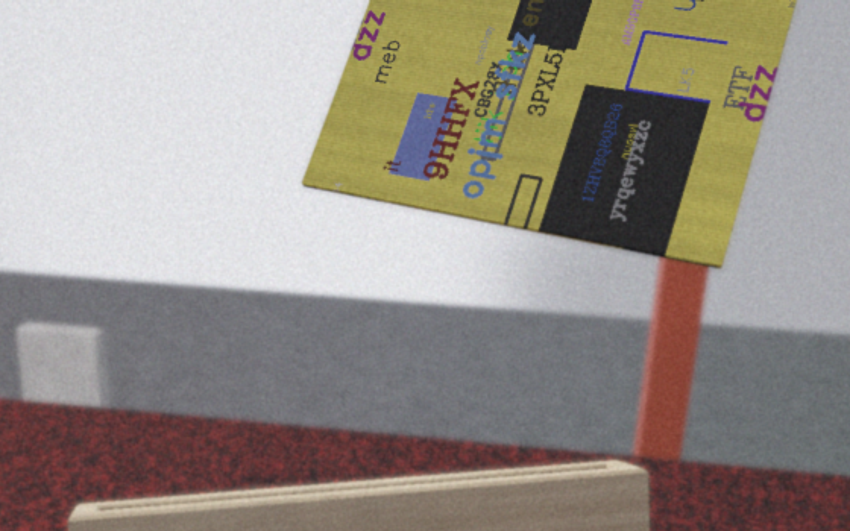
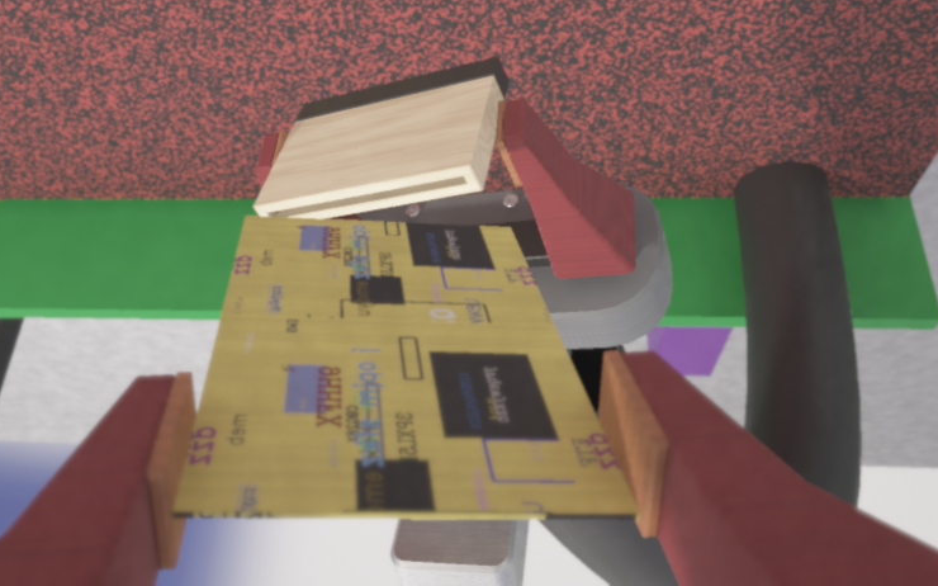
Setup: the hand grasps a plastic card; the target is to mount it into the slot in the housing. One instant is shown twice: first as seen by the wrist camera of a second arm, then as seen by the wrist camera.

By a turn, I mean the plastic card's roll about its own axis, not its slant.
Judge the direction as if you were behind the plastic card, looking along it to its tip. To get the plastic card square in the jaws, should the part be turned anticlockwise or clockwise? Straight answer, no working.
anticlockwise

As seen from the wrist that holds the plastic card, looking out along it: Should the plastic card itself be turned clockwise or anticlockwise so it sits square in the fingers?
anticlockwise

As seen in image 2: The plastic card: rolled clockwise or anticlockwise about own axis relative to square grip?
clockwise
